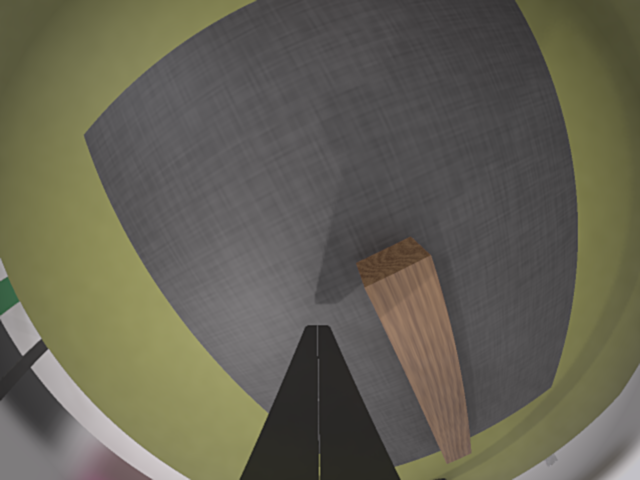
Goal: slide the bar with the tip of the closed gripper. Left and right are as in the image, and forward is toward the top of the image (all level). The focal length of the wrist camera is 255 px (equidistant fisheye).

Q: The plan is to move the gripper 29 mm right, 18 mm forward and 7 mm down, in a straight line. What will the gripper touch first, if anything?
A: The bar

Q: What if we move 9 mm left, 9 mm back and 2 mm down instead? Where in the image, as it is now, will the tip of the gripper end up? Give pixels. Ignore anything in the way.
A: (299, 339)

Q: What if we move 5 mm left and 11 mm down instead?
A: (308, 314)
